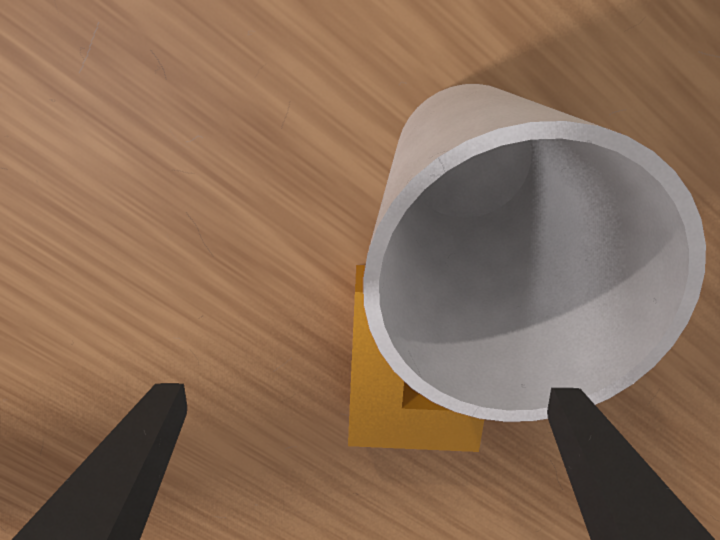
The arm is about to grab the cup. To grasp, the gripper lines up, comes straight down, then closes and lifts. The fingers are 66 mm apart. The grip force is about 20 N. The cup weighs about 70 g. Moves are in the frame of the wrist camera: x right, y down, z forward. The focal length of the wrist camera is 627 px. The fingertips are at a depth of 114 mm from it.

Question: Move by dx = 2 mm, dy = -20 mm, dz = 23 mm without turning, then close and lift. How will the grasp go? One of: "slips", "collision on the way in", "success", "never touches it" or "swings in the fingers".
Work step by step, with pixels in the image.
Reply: Open fingertips: (223, 284) and (524, 287)
Their height above the table: 106 mm
Way in: clear.
Between the pads: nothing. They close 2 mm short of it.
Answer: never touches it

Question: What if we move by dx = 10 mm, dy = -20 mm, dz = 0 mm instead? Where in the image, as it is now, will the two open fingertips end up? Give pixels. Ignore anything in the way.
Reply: (241, 285) and (604, 289)

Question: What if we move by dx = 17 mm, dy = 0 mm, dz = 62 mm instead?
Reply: (307, 351) and (542, 353)

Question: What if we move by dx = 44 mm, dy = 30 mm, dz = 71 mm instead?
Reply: (401, 449) and (624, 452)

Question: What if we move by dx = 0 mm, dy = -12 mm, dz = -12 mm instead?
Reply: (165, 336) and (570, 340)
